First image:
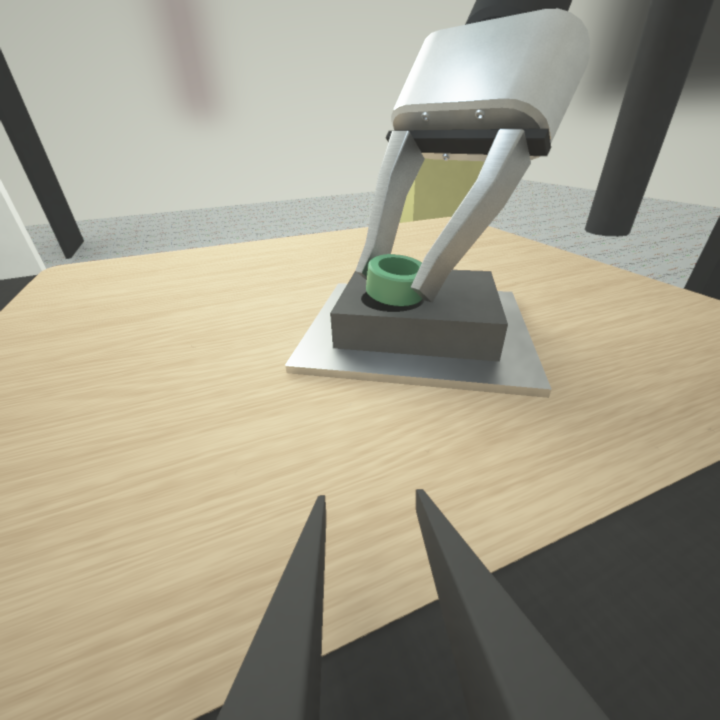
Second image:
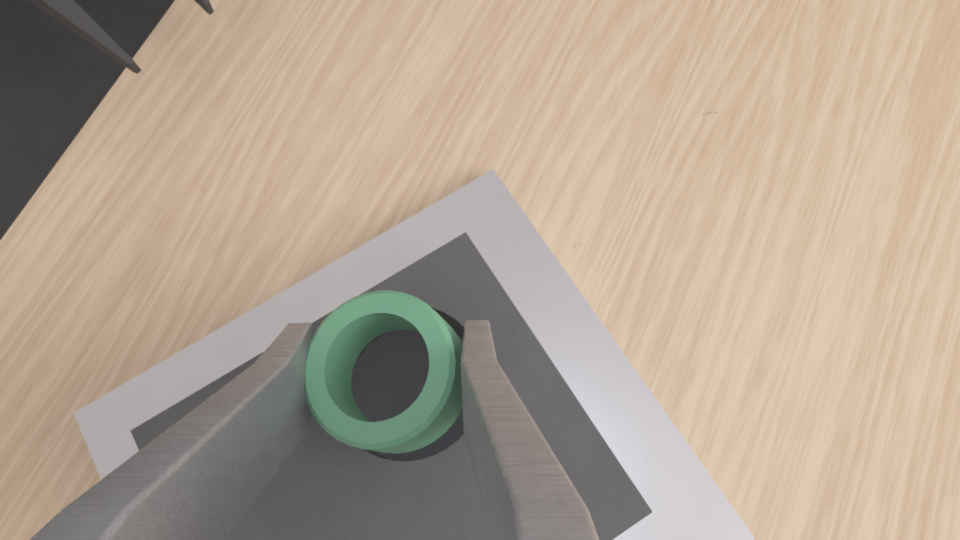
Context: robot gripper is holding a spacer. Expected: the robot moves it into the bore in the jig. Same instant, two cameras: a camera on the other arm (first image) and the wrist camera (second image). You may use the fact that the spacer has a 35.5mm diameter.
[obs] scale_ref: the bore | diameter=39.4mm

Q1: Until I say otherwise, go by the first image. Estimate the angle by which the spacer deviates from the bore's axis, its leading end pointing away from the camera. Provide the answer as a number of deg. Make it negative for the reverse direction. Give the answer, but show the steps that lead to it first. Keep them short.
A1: If it were straight, the spacer would be seen about 68° from end-on
It's seen about 62° from end-on
Its back end leans 68 - 62 = 6° nearer to the camera, so its leading end points further from the camera
So: 6

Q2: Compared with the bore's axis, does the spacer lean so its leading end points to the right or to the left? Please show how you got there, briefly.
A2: Leading end at (394,290)
10 mm back along its center line: (397,275)
If it were straight, that would be at (395,274)
The difference has a component of 2.0 px to the right
At about 1.69 px/mm, that's 2.0 / 1.69 = 1.2 mm
Its back end leans asin(1.2 / 10) = 7° that way, so its leading end points to the left
So: Left

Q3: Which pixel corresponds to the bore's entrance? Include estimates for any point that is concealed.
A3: (392,298)

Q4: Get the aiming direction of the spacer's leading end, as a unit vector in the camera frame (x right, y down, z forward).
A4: [-0.09, 0.77, 0.63]

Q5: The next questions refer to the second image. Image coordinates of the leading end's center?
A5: (398,378)

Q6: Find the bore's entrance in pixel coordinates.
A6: (406,379)

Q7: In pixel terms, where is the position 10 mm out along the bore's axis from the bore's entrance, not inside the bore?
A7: (400,373)

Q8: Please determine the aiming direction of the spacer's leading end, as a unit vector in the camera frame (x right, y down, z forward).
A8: [0.19, 0.31, 0.93]

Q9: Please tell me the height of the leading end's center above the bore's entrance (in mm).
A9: 5.2 mm

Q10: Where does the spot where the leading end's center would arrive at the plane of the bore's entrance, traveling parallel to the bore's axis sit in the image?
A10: (401,381)

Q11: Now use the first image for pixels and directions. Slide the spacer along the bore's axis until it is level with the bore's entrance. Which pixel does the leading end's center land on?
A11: (394,298)

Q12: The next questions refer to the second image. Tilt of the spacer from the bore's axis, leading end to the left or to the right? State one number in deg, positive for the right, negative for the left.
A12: 9

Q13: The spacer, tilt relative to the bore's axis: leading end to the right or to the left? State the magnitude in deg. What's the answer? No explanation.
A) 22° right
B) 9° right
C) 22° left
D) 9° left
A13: B
